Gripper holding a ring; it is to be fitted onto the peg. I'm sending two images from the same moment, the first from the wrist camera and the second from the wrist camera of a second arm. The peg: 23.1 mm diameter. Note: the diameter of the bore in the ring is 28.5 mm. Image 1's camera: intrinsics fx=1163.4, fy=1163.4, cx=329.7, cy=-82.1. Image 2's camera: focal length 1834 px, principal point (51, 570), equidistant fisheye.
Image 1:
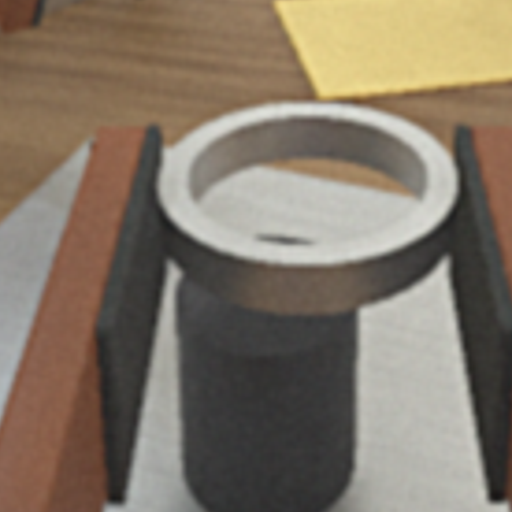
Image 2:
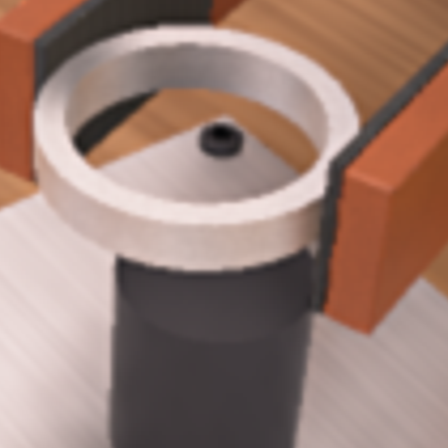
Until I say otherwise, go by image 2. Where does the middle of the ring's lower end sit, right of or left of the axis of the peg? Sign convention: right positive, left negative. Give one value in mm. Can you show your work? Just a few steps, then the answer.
Lower end at (194, 165), peg at (217, 271)
Gap along the axis ≈ 11.6 mm
Pushed straight on, it lands at (189, 244)
Its miss has a component of 30.1 px left
Scale that way ≈ 8.87 px/mm
Offset = 30.1 / 8.87 = 3.4 mm
Answer: -3.4
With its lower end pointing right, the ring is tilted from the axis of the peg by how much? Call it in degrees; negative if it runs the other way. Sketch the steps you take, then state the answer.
Lower end at (194, 165)
10 mm back along its center line: (198, 94)
If it were straight, that would be at (199, 93)
The difference has a component of 0.4 px left
At about 9.47 px/mm, that's 0.4 / 9.47 = 0.0 mm
Its upper end leans asin(0.0 / 10) = 0° that way
Answer: 0
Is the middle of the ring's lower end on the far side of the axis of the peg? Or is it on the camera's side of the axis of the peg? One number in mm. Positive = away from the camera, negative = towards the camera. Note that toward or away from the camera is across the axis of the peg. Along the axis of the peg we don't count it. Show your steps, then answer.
Image 2: lower end at (194, 165), peg at (217, 271)
Image 1: lower end at (308, 221), peg at (267, 291)
Let g be the gap along the axis, d the offset away from image 2's camera, and s the offset to the right in image 2
s ≈ -3.4 mm
In image 2 it looks 11.5 mm out along the axis: 0.75 g + 0.67 d + 0.01 s = 11.5
In image 1 it looks 7.8 mm out along the axis: 0.79 g - 0.55 d - 0.27 s = 7.8
Solving: g = 11.6 mm, d = 4.2 mm
Answer: 4.2
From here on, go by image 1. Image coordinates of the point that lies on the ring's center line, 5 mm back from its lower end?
(308, 185)
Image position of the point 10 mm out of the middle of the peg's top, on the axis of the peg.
(266, 222)
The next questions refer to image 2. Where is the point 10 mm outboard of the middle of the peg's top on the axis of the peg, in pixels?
(222, 203)
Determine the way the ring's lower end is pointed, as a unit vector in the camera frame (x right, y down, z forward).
[0.01, 0.61, 0.79]
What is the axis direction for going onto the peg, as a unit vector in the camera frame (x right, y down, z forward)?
[0.00, 0.62, 0.78]
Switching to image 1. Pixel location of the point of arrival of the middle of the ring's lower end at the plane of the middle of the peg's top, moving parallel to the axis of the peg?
(308, 302)
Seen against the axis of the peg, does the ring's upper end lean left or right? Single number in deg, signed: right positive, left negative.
0
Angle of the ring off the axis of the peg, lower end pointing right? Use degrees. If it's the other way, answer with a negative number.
0
